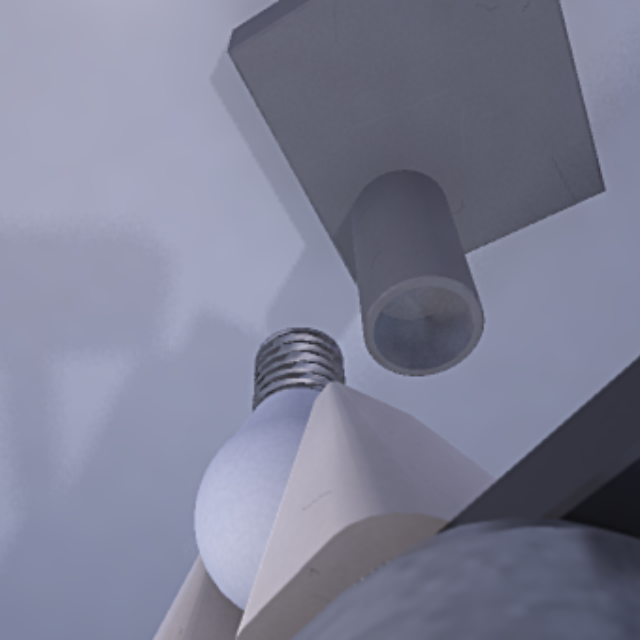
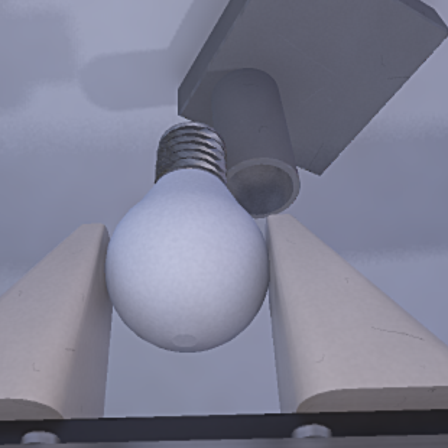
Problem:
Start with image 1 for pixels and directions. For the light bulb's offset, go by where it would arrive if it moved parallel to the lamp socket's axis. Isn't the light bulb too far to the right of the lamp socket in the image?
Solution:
No
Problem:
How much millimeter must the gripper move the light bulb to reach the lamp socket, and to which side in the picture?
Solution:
23 mm to the right
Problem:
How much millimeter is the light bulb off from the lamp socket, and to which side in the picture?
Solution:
23 mm to the left
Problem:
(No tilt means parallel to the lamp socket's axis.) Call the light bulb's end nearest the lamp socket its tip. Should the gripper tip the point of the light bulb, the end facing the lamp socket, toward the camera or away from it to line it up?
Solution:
Away from it
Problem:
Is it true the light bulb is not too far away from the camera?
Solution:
No
